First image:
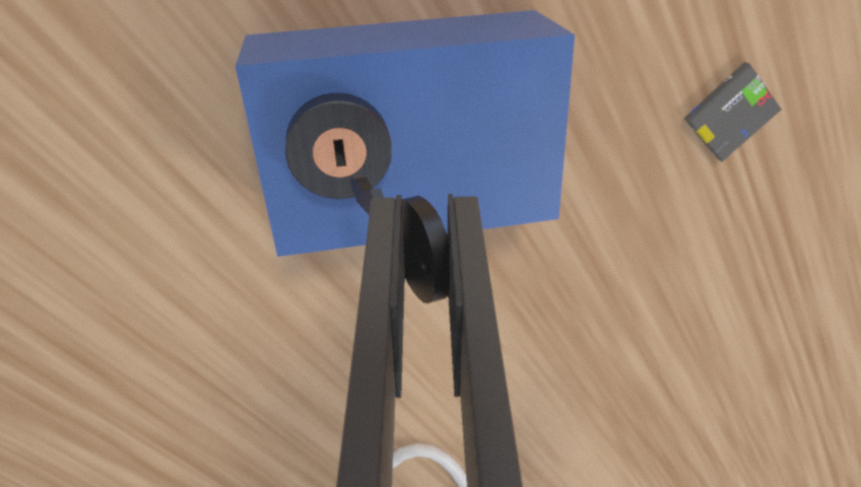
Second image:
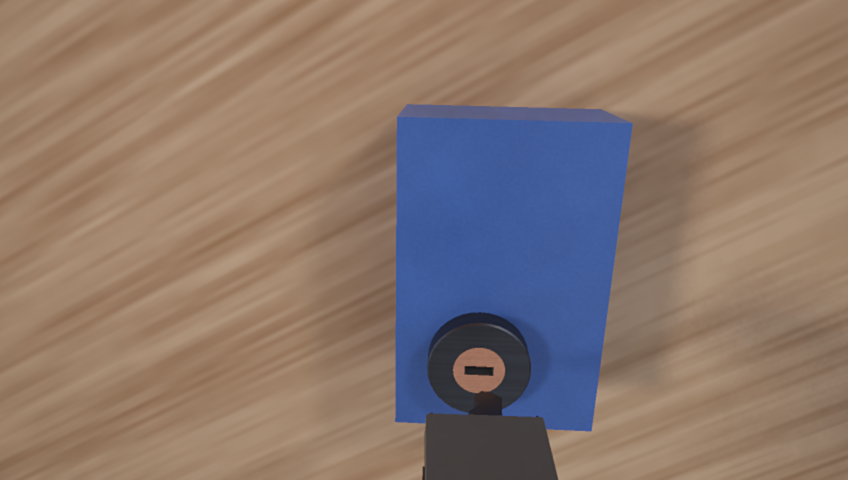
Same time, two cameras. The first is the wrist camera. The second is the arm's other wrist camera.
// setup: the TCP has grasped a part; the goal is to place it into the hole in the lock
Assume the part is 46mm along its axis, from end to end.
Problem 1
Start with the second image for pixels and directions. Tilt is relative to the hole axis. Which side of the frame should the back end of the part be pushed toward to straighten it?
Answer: Right

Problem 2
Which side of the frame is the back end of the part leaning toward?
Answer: Left

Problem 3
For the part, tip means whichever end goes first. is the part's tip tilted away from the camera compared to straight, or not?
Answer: yes

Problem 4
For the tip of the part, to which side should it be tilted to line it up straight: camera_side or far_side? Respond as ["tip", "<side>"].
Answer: ["tip", "camera_side"]

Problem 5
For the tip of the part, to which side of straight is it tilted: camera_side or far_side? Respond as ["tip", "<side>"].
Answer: ["tip", "far_side"]

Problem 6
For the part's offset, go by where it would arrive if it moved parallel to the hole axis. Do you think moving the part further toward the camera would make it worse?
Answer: Yes

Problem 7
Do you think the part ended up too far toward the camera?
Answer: Yes

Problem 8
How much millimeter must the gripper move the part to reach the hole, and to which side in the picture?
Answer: 1 mm to the left
